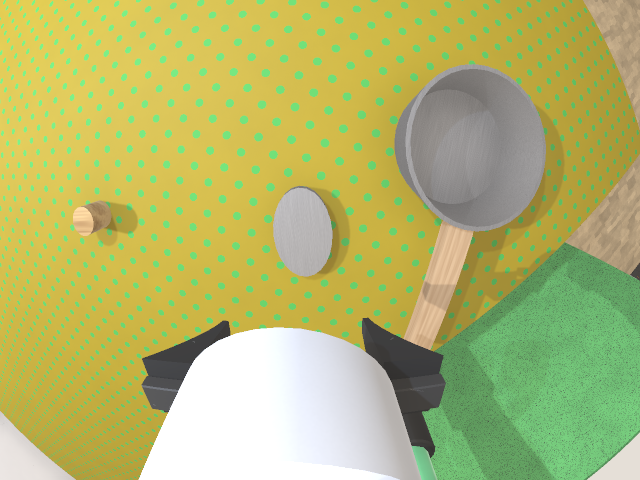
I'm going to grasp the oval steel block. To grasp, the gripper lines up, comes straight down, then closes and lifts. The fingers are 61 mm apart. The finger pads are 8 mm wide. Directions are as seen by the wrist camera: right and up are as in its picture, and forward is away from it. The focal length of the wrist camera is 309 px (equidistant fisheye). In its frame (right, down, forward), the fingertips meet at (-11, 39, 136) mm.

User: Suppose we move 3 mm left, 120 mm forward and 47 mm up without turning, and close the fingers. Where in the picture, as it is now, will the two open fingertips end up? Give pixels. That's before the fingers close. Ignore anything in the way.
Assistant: (266, 232) and (339, 229)

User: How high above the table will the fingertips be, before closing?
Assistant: 5 mm

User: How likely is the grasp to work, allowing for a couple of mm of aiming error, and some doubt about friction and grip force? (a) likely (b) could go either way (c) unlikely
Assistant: a

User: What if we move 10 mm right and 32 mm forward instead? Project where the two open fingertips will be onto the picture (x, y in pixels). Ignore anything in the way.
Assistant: (262, 312) and (371, 308)

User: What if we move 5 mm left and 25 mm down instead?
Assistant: (224, 375) and (350, 375)
